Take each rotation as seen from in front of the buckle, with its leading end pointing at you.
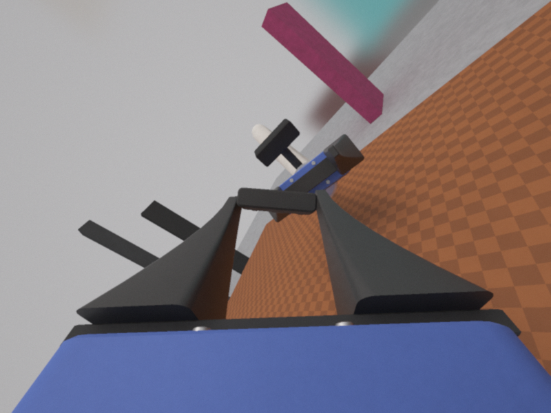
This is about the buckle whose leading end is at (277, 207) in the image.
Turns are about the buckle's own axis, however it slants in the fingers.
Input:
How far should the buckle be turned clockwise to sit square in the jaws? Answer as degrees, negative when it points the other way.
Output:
8.6
